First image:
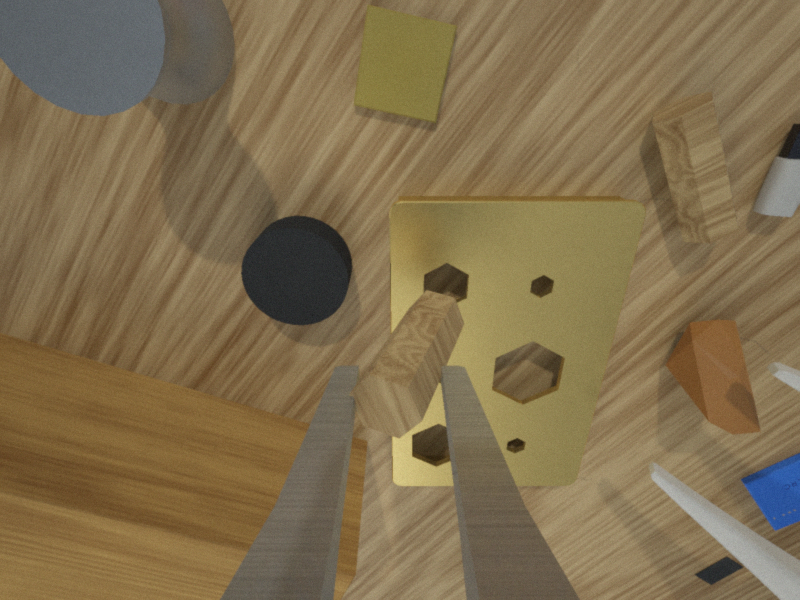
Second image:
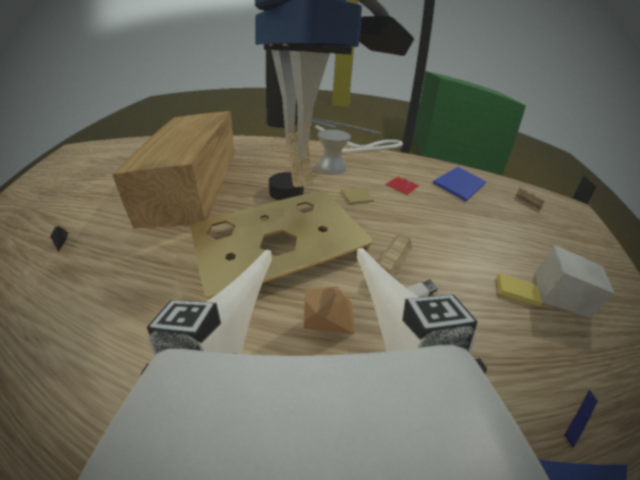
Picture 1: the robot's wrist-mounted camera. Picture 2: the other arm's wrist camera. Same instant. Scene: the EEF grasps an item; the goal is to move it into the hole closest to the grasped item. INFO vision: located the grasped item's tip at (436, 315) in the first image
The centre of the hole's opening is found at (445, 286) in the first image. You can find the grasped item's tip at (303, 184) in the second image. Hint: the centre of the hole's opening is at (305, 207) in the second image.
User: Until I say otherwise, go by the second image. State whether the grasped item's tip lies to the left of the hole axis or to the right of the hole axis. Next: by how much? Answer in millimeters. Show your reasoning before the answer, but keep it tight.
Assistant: Tip at (303, 184), hole at (305, 207)
Gap along the axis ≈ 24.1 mm
Pushed straight in, it lands at (302, 204)
Its miss has a component of 2.3 px to the left
Scale that way ≈ 0.97 px/mm
Offset = 2.3 / 0.97 = 2.4 mm
Answer: 2.4 mm left

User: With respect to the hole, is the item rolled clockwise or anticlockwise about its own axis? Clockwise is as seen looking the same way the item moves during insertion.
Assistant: Anticlockwise

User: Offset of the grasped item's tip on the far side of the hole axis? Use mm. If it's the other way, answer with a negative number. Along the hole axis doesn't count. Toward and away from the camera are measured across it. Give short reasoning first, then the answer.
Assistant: The second image: tip at (303, 184), hole at (305, 207)
The first image: tip at (436, 315), hole at (445, 286)
Let g be the gap along the axis, d the offset away from the second image's camera, and s the offset to the right in the second image
s ≈ -2.4 mm
In the second image it looks 22.7 mm out along the axis: 0.82 g + 0.57 d = 22.7
In the first image it looks 9.4 mm out along the axis: 0.44 g - 0.57 d - 0.7 s = 9.4
Solving: g = 24.1 mm, d = 5.1 mm
Answer: +5.1

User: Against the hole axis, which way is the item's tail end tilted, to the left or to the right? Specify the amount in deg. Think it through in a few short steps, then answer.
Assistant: Tip at (303, 184)
50 mm back along its center line: (296, 134)
If it were straight, that would be at (304, 136)
The difference has a component of 8.1 px to the left
At about 1.08 px/mm, that's 8.1 / 1.08 = 7.5 mm
Its tail end leans asin(7.5 / 50) = 9° that way, so its tip points to the right
Answer: 9° left

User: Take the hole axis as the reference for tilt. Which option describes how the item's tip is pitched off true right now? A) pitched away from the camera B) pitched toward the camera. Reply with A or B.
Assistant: B

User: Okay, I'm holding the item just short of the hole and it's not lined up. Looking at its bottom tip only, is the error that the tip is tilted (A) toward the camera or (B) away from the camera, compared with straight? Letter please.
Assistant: A

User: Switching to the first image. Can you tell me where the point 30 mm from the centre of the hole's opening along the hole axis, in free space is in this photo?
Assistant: (453, 323)

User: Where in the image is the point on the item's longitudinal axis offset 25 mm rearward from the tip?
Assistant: (415, 353)

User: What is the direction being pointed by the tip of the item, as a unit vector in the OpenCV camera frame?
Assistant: [0.33, -0.44, 0.84]

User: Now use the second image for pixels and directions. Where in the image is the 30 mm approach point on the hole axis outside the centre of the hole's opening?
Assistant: (305, 181)

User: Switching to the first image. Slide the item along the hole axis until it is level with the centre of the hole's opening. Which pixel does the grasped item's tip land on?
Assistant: (432, 286)

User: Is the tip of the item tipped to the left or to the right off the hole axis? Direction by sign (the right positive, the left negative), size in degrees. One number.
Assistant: +19

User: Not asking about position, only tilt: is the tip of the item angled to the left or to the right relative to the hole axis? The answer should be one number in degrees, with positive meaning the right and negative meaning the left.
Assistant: +19
